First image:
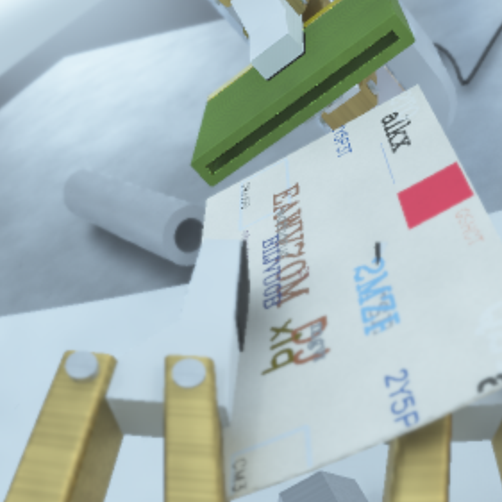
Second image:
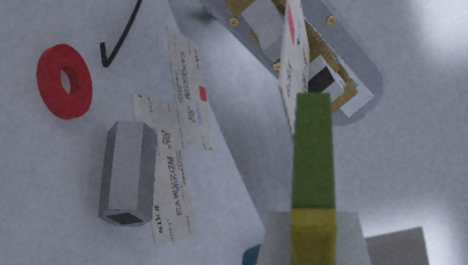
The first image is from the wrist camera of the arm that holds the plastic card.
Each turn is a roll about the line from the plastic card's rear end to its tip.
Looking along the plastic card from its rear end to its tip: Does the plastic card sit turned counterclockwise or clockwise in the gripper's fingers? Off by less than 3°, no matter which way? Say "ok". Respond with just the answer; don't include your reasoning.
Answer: counterclockwise
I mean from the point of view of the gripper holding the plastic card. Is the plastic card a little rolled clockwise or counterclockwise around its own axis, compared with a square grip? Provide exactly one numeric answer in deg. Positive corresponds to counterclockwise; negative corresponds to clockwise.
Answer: +30
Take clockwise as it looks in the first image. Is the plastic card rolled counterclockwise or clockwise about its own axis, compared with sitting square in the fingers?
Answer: counterclockwise
